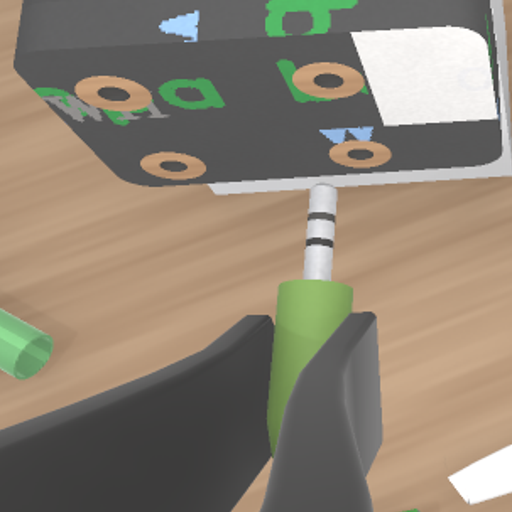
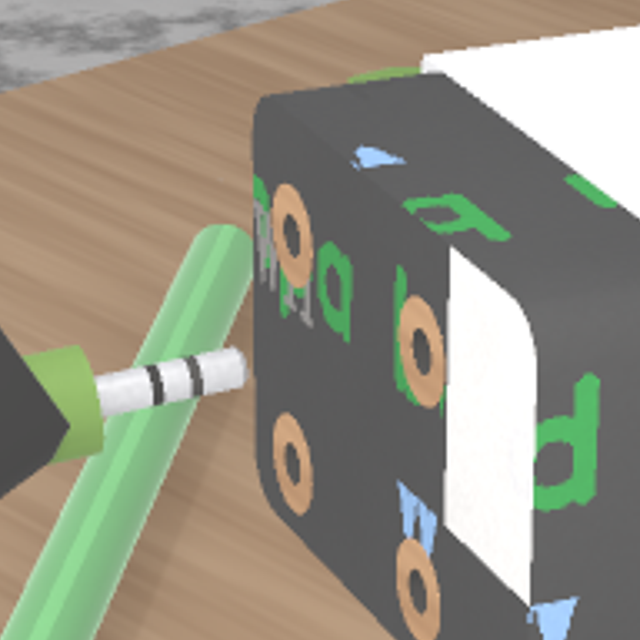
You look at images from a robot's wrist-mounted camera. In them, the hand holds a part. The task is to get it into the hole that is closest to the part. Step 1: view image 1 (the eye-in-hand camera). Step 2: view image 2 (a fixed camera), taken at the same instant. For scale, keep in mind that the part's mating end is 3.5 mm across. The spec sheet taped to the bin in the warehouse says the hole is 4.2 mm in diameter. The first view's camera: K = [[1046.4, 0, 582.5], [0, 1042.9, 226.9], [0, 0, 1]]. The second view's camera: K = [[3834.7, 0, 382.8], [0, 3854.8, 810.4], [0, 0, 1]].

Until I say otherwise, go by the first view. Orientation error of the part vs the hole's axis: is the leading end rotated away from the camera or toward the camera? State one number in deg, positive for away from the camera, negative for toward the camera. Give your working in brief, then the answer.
If it were straight, the part would be seen about 65° from end-on
It's seen about 71° from end-on
Its rear end leans 71 - 65 = 6° away from the camera, so its leading end points toward the camera
So: -6

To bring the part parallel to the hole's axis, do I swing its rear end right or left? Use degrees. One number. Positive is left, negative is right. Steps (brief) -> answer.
Leading end at (324, 186)
20 mm back along its center line: (312, 333)
If it were straight, that would be at (321, 330)
The difference has a component of 8.8 px left
At about 8.15 px/mm, that's 8.8 / 8.15 = 1.1 mm
Its rear end leans asin(1.1 / 20) = 3° that way, so its leading end points right
So: -3

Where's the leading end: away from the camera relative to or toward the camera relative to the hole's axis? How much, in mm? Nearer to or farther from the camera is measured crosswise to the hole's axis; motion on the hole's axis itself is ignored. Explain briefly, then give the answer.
The first view: leading end at (324, 186), hole at (328, 80)
The second view: leading end at (243, 365), hole at (422, 351)
Let g be the gap along the axis, d the offset away from the first view's camera, and s the offset to the right in the first view
s ≈ -0.3 mm
In the first view it looks 13.9 mm out along the axis: 0.86 g + 0.5 d = 13.9
In the second view it looks -1.3 mm across the axis (down is positive): 0.79 d + 0.62 s = -1.3
Solving: g = 17.0 mm, d = -1.4 mm
So: Toward, 1.4 mm
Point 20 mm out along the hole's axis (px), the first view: (326, 211)
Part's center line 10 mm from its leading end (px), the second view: (132, 389)
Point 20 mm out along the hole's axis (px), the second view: (210, 387)
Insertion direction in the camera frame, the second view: [0.92, -0.19, 0.35]
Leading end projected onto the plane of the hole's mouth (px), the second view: (422, 336)
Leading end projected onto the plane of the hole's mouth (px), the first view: (326, 75)
